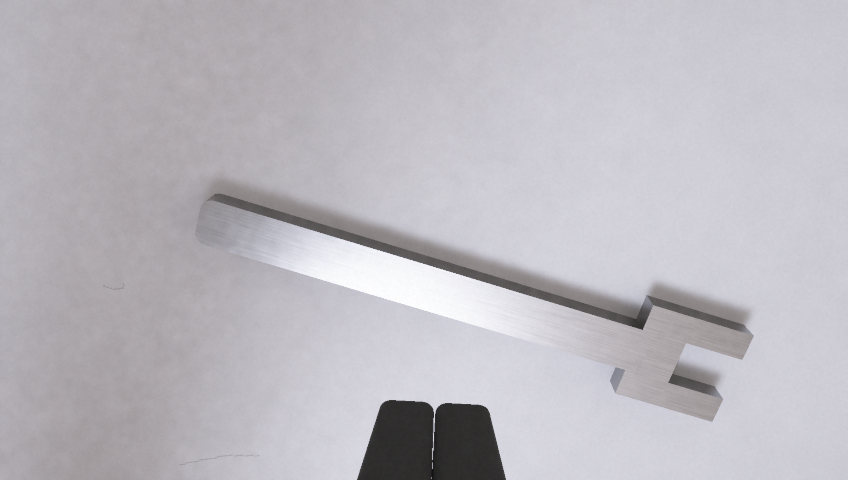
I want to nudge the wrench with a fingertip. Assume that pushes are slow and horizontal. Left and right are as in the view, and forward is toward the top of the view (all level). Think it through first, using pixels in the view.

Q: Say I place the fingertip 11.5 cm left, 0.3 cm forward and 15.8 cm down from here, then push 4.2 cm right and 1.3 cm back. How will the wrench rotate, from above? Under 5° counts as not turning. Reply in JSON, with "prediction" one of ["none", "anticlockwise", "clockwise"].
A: Center of mass: (495, 303)
Path: (114, 189) to (236, 225)
The line of the push goes through the center of mass.
That leaves almost no lever to turn it.
Answer: {"prediction": "none"}
